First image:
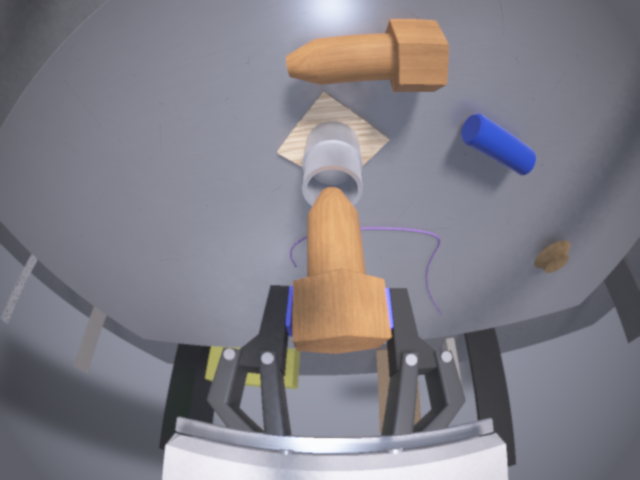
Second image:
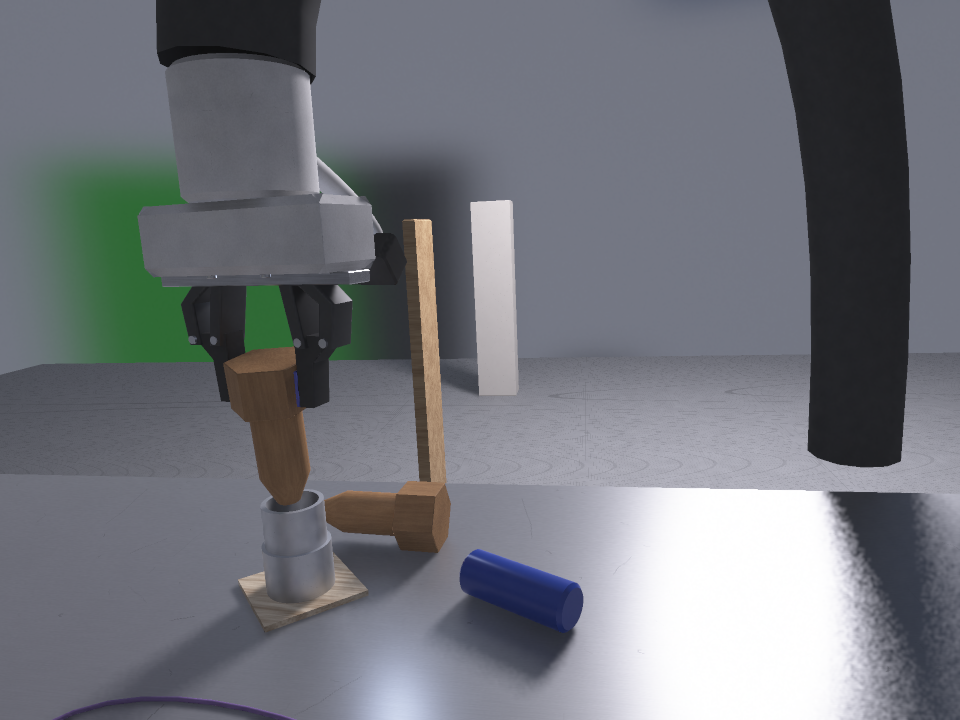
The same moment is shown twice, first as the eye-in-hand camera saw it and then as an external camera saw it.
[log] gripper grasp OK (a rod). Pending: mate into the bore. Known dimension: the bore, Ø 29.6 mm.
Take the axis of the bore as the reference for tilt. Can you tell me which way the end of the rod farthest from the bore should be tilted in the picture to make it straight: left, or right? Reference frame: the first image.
Left
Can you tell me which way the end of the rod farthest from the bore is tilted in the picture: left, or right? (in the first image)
Right
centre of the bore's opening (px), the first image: (332, 190)
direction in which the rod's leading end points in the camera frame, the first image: [-0.03, -0.84, 0.54]
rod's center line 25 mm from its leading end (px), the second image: (282, 459)
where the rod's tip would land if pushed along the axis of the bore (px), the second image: (289, 502)
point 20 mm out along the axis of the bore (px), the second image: (288, 467)
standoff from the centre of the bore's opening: 2 mm
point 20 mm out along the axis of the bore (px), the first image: (332, 214)
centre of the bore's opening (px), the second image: (292, 501)
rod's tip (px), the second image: (289, 498)
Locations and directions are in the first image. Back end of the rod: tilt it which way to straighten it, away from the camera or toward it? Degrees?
Toward the camera, 8°
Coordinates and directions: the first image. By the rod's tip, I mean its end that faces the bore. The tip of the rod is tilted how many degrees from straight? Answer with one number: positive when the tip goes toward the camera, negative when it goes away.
+8°
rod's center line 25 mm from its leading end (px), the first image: (333, 231)
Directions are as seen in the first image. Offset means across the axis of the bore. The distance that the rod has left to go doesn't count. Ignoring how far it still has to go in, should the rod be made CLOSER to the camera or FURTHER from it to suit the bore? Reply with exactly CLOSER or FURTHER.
CLOSER
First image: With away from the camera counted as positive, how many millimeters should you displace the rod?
-2 mm
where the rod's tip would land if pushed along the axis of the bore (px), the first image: (331, 192)
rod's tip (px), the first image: (331, 195)
